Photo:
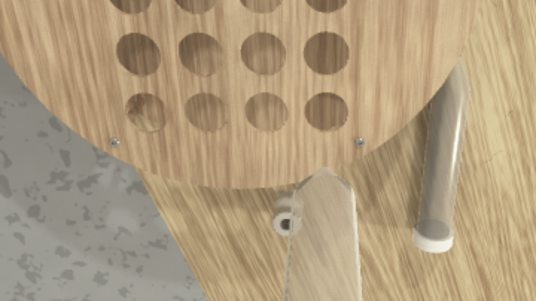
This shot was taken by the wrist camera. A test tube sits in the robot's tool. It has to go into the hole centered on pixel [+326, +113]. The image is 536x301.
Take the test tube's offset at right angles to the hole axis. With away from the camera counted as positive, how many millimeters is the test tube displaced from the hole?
-16 mm
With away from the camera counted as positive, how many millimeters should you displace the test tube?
16 mm
